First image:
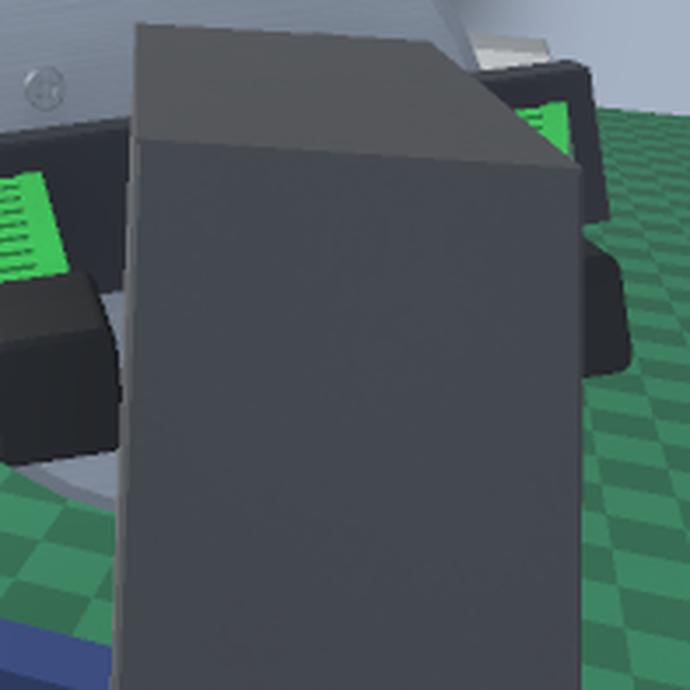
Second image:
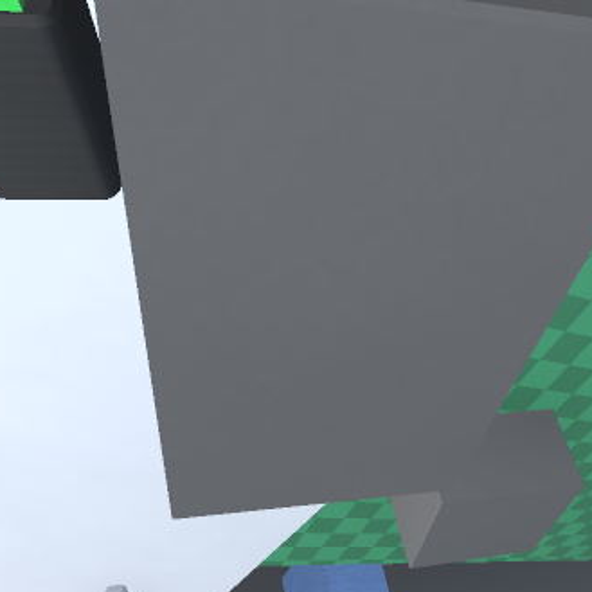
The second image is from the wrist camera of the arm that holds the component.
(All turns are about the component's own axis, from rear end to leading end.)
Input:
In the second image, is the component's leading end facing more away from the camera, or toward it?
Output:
Away
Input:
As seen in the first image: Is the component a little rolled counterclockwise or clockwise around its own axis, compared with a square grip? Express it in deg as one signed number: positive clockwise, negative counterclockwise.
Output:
9
